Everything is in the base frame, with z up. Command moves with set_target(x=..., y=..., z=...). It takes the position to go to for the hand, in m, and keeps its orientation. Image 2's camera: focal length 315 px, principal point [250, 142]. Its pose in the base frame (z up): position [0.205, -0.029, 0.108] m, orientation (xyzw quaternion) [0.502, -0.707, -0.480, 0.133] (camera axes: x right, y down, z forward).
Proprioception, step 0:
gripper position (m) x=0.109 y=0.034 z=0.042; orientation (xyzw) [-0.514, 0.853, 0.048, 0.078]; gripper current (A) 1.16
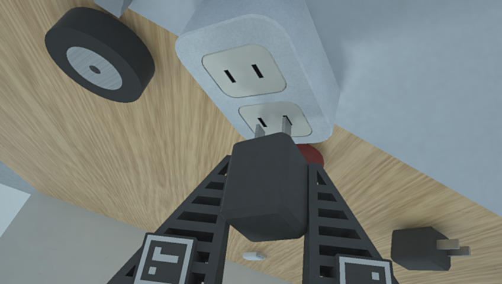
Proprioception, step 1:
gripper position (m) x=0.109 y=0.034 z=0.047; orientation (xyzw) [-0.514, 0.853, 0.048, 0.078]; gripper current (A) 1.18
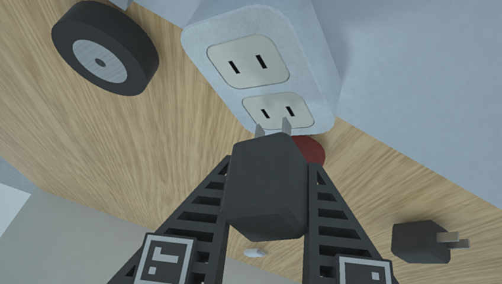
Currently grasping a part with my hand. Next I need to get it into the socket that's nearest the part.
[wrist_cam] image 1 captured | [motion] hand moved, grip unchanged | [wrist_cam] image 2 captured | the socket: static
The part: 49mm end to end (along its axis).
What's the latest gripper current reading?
1.18 A

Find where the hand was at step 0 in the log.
x=0.109 y=0.034 z=0.042

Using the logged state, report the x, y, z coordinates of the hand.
x=0.109 y=0.034 z=0.047
